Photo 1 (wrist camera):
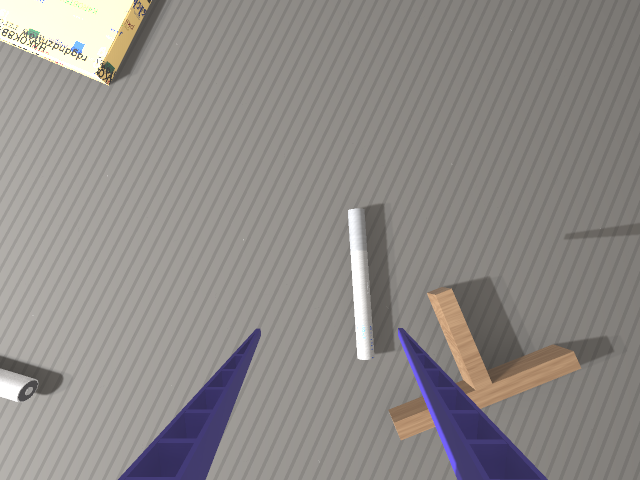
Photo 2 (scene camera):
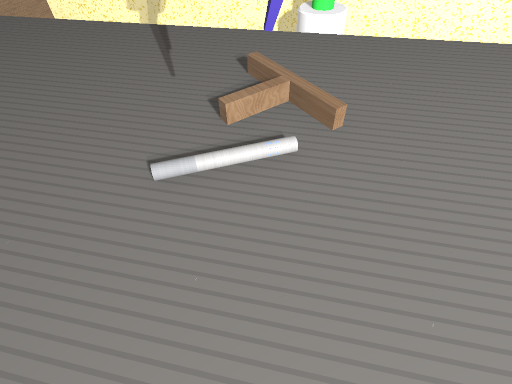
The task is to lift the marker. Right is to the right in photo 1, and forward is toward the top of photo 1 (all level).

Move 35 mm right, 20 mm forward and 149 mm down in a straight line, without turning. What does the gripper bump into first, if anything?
The table
